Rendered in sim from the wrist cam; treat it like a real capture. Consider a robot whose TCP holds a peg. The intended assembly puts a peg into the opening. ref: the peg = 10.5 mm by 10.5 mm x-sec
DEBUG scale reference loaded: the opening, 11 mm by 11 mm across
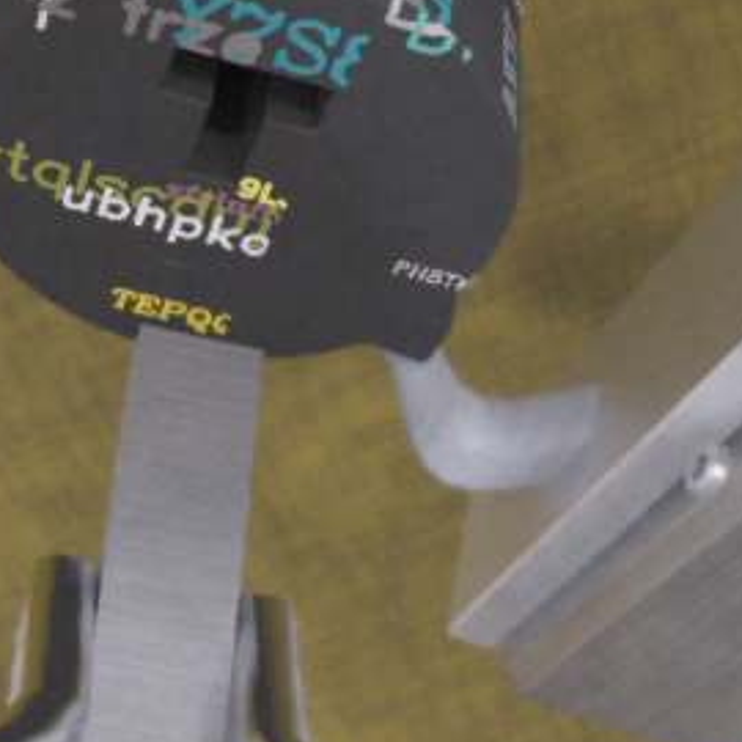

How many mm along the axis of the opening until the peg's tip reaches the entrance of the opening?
0.2 mm
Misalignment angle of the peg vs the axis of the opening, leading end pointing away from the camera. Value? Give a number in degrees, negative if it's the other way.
0
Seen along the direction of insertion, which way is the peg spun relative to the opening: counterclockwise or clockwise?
It's spun counterclockwise.
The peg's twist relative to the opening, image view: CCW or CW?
CCW
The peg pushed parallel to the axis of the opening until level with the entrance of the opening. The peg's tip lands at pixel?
(188, 371)
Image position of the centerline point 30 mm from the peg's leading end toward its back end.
(147, 690)
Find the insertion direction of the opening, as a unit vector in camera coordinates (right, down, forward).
[0.12, -0.87, 0.47]
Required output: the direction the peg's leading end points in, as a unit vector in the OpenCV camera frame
[0.12, -0.87, 0.47]
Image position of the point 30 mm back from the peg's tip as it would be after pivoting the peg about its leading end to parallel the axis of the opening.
(147, 690)
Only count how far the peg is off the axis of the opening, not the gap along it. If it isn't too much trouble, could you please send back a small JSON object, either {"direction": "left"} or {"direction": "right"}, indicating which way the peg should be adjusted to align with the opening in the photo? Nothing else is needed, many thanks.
{"direction": "right"}
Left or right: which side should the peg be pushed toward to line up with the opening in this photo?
right
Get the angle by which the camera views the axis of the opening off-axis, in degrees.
46°
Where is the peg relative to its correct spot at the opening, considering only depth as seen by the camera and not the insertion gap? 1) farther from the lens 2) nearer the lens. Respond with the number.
1
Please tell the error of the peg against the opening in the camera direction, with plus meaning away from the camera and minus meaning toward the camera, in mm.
+29.3 mm
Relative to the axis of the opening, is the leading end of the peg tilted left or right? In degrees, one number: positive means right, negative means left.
0
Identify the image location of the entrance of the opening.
(232, 127)
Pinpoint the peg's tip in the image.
(188, 372)
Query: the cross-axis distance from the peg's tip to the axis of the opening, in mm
29.3 mm
